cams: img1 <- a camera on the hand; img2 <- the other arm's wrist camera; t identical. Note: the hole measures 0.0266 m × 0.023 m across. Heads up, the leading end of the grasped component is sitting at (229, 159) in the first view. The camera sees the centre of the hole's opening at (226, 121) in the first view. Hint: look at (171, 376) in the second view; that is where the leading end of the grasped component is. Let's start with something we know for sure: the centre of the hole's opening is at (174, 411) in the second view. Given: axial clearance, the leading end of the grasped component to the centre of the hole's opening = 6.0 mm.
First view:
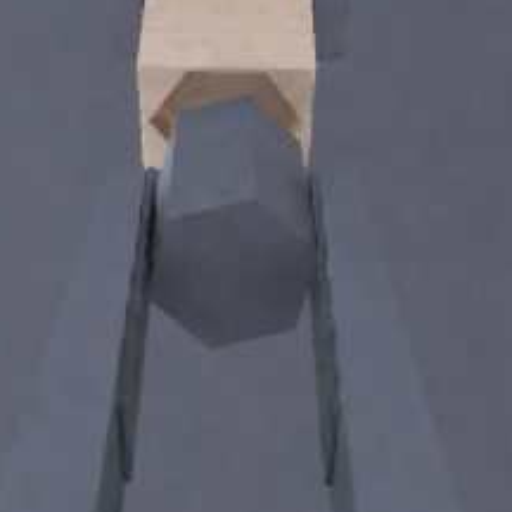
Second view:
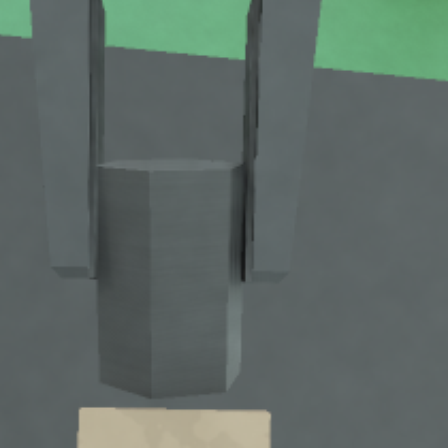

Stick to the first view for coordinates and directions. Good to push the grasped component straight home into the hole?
No. Tilt the grasped component's rear end 21° away from the viewer, pivoting on its leading end. Roll it 16° clockwise, as seen from its rear end. Move the grasped component 0.7 mm to the left and 2.9 mm toward the viewer. Then slide it straight in.
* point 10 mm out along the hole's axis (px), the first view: (225, 165)
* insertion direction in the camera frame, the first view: [0.01, -0.66, 0.75]
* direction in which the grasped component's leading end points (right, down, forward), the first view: [-0.02, -0.35, 0.94]
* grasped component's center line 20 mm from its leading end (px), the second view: (171, 259)
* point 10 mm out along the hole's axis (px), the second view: (176, 351)
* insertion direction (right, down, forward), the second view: [-0.02, 1.00, -0.06]
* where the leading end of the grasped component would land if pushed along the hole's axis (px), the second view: (170, 411)
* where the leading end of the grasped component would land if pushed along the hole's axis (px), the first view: (230, 133)
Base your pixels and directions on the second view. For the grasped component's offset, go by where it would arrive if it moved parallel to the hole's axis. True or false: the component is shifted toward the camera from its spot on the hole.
False
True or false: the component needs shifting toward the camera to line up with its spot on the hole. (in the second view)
True
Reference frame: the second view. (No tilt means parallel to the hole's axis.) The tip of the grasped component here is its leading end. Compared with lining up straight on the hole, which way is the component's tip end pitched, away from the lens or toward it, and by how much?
Away from the lens, 21°
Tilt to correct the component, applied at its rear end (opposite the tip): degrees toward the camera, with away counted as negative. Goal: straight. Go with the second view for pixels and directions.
-21°
